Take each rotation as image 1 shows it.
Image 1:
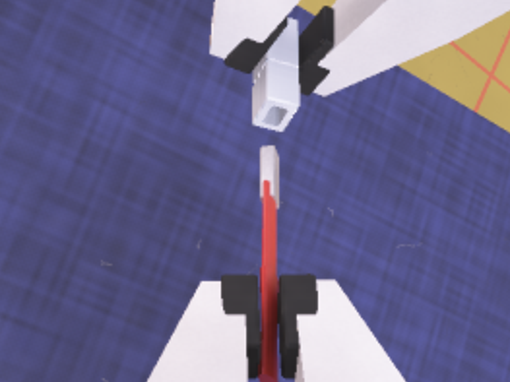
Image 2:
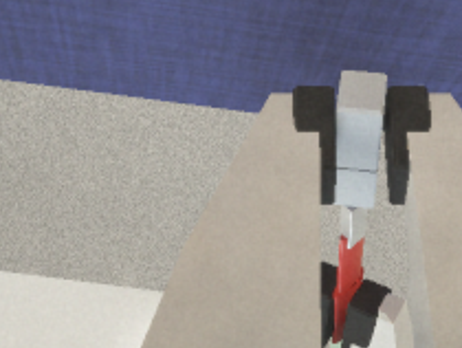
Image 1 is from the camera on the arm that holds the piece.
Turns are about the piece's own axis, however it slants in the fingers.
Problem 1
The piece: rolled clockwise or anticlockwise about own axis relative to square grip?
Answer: anticlockwise
